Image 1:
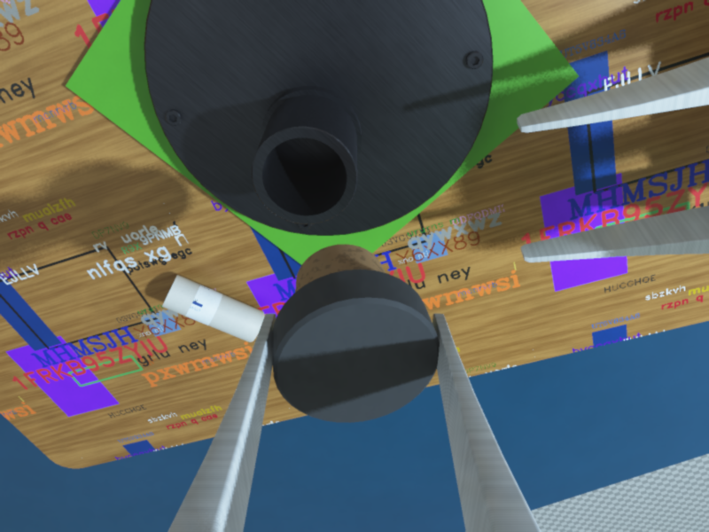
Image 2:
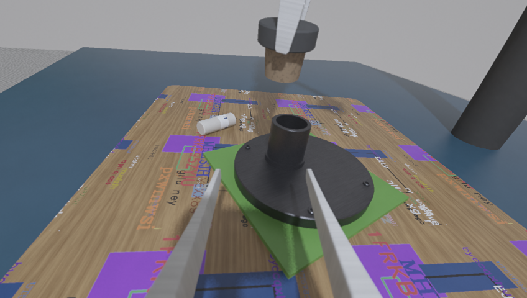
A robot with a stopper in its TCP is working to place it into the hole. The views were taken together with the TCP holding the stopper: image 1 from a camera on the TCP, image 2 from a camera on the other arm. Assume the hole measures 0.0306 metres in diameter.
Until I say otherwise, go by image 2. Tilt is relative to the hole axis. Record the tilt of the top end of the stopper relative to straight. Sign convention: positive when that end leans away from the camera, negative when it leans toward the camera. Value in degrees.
-8.1°
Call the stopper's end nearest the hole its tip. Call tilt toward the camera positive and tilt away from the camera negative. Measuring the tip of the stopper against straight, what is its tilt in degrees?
-8.1°
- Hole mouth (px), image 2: [291, 121]
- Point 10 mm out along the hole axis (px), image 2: [293, 112]
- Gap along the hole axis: 43.9 mm
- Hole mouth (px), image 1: [304, 178]
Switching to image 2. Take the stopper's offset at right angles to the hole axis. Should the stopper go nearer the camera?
No
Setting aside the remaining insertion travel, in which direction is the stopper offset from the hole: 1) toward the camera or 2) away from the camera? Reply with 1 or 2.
1
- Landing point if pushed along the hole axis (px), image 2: [274, 124]
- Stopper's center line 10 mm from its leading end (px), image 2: [283, 62]
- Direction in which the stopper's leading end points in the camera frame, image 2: [-0.08, 0.76, 0.65]
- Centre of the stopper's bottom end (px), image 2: [281, 75]
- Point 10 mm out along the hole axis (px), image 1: [302, 190]
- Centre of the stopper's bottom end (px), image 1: [340, 282]
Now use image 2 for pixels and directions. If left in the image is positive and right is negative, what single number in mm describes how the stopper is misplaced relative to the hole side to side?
+15.5 mm
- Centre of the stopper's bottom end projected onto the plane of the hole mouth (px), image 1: [342, 213]
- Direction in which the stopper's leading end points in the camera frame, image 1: [-0.14, -0.55, 0.82]
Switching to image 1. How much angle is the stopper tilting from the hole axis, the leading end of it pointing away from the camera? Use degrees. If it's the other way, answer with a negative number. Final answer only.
1.4
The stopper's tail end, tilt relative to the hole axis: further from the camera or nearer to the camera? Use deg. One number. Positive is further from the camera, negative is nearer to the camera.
-1.4
